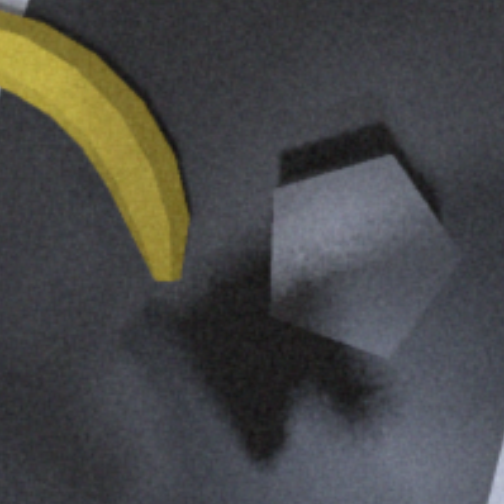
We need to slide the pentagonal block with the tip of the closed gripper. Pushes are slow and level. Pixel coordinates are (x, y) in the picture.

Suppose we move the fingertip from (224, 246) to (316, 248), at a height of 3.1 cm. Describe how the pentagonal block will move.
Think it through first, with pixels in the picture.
In the picture, it goes mostly right.
The center of mass is at (355, 244). Projected to the push's height, it's at (356, 248).
The push's line passes through the center of mass.
Pushing right, through the center of mass, slides it with almost no turn.
Answer: It slides along with almost no turn.
